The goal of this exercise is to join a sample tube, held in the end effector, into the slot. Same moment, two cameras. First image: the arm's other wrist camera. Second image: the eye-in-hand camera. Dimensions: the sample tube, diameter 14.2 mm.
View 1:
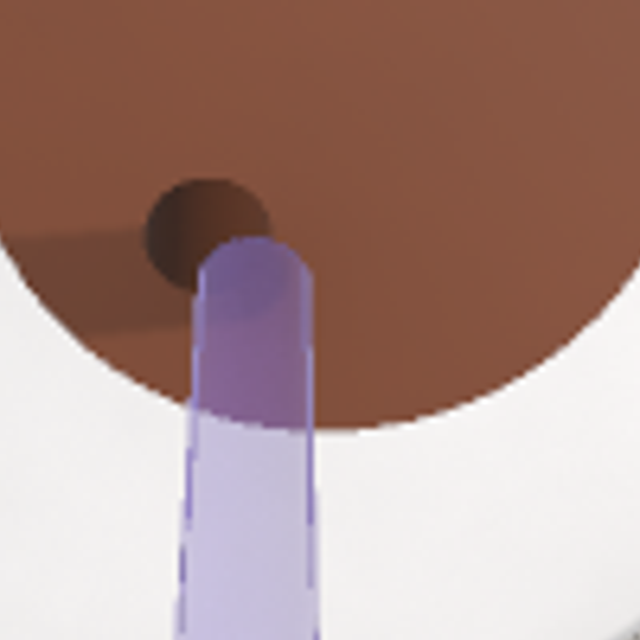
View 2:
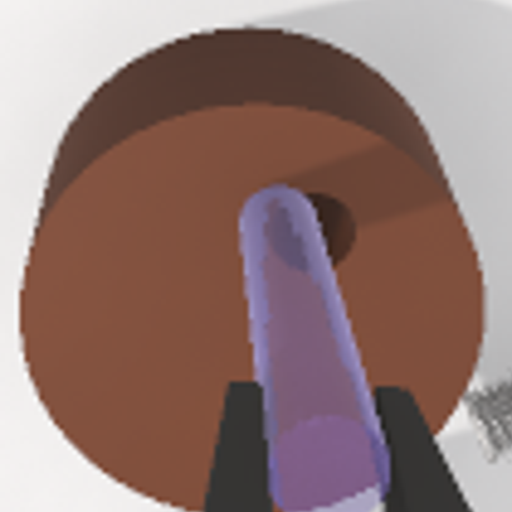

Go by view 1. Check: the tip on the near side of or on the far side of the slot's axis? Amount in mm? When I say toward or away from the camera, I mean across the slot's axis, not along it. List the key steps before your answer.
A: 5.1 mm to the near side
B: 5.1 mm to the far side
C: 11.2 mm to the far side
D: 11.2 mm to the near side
View 1: tip at [254, 280], slot at [208, 236]
View 2: tip at [277, 222], slot at [312, 233]
Let g be the gap along the axis, d the offset away from view 1's camera, and s the offset to the right in view 1
s ≈ 5.5 mm
In view 1 it looks 5.6 mm out along the axis: 0.42 g + 0.91 d - 0.02 s = 5.6
In view 2 it looks -3.1 mm out along the axis: 0.4 g - 0.91 d + 0.1 s = -3.1
Solving: g = 2.5 mm, d = 5.1 mm
So: B
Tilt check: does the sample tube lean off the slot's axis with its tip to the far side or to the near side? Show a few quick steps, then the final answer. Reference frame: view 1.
Tip at [254, 280]
50 mm back along its center line: [248, 542]
If it were straight, that would be at [267, 493]
The difference has a component of 50.5 px to the far side
At about 8.06 px/mm, that's 50.5 / 8.06 = 6.3 mm
Its tail end leans asin(6.3 / 50) = 7° that way, so its tip points to the near side
So: Near side
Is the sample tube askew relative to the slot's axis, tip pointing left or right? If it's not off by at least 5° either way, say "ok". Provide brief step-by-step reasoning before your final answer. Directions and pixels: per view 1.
Tip at [254, 280]
50 mm back along its center line: [248, 542]
If it were straight, that would be at [267, 493]
The difference has a component of 20.7 px left
At about 9.58 px/mm, that's 20.7 / 9.58 = 2.2 mm
Its tail end leans asin(2.2 / 50) = 3° that way, so its tip points right
So: ok
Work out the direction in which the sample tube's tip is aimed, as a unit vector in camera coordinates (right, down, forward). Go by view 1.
[-0.02, -0.57, 0.82]
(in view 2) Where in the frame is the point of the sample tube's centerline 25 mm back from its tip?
[285, 260]
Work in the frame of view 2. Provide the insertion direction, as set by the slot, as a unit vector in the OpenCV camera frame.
[-0.03, -0.46, 0.89]
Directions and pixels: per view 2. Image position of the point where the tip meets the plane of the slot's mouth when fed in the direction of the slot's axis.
[277, 216]
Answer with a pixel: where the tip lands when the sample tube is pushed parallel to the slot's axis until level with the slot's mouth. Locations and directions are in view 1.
[253, 272]
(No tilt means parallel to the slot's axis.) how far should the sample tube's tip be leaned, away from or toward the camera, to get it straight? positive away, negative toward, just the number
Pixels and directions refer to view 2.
-7°
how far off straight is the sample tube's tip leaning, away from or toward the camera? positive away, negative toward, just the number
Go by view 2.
+7°
